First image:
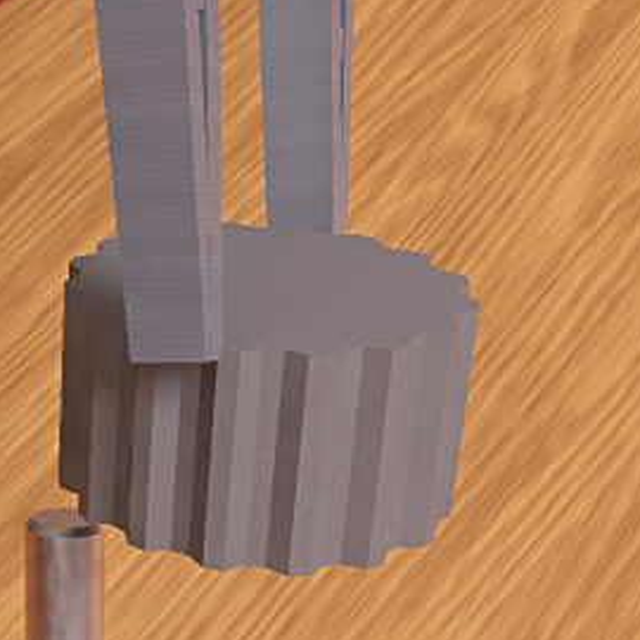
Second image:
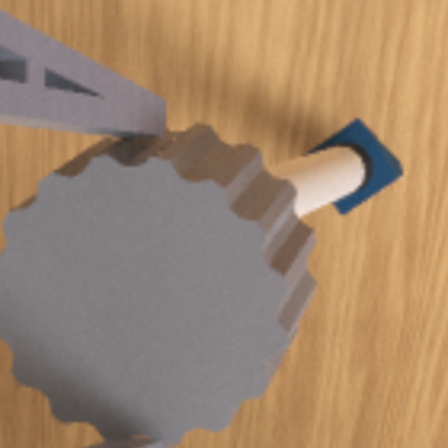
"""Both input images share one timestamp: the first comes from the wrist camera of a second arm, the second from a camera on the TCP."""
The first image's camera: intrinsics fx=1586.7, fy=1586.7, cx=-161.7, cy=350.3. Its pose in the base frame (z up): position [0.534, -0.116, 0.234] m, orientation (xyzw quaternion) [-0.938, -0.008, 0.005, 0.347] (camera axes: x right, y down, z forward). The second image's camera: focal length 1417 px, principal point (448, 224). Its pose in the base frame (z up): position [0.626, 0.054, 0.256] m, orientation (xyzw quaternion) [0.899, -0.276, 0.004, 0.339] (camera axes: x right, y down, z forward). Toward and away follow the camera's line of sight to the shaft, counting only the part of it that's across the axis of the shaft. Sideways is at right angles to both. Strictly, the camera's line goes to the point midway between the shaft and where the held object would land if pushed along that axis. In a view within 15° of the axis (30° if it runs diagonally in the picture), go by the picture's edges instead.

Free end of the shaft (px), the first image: (64, 517)
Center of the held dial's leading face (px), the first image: (249, 481)
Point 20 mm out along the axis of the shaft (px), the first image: (64, 298)
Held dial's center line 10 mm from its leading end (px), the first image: (258, 373)
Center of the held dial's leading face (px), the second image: (180, 256)
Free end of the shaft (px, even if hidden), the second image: (73, 272)
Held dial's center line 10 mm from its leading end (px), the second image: (157, 282)
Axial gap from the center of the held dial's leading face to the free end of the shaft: 4.7 mm
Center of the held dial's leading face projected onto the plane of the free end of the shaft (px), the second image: (194, 250)
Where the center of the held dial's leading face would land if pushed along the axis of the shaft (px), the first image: (247, 533)

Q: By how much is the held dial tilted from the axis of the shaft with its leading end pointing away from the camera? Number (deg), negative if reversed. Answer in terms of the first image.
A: 9

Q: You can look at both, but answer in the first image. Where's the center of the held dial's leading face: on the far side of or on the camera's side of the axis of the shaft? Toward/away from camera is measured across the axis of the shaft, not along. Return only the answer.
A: Camera's side

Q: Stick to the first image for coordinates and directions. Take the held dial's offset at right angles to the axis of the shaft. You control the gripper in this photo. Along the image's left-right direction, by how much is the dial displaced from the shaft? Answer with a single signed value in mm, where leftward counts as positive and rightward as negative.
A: -15.8 mm

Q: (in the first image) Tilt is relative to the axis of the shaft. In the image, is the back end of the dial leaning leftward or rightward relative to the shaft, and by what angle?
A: Rightward, 2°

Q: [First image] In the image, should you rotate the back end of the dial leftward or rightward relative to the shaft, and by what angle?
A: Leftward, 2°
